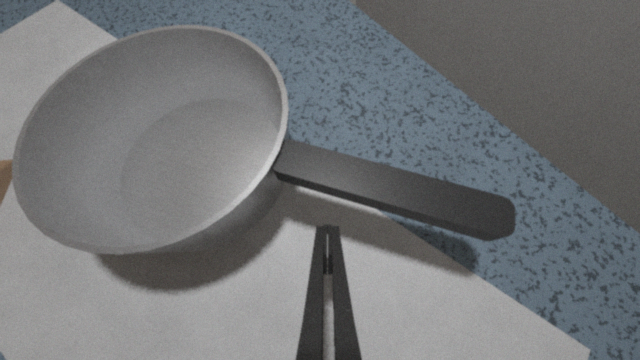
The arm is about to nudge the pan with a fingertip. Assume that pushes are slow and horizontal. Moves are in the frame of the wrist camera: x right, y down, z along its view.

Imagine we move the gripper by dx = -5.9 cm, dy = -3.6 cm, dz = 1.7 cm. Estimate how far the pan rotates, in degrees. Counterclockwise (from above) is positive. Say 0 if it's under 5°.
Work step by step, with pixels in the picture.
The push goes from (327, 234) to (235, 171).
In the picture, it goes mostly left.
The center of mass is at (198, 153). Projected to the push's height, it's at (184, 138).
The push's line passes through the center of mass.
Pushing left, through the center of mass, slides it with almost no turn.
Answer: 0

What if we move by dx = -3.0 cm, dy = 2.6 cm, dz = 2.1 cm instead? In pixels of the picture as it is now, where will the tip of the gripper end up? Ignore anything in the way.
(281, 266)

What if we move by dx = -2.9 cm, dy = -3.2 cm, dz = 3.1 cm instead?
(285, 179)

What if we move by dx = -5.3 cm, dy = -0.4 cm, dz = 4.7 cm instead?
(255, 215)

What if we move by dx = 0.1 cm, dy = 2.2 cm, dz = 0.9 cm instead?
(327, 267)
